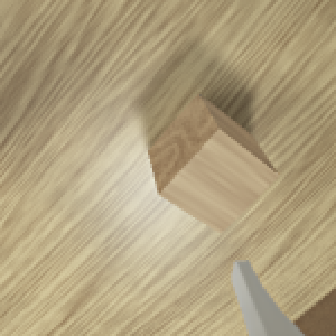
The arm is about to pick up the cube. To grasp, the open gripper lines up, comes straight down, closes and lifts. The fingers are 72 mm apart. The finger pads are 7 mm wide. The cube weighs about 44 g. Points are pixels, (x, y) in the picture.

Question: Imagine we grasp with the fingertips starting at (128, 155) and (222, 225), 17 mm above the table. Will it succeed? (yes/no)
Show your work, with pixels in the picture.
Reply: Way in: clear.
The fingers overlap it by 25 mm from their tips.
They meet a corner or a slope.
That's too steep for friction to hold.
Answer: no
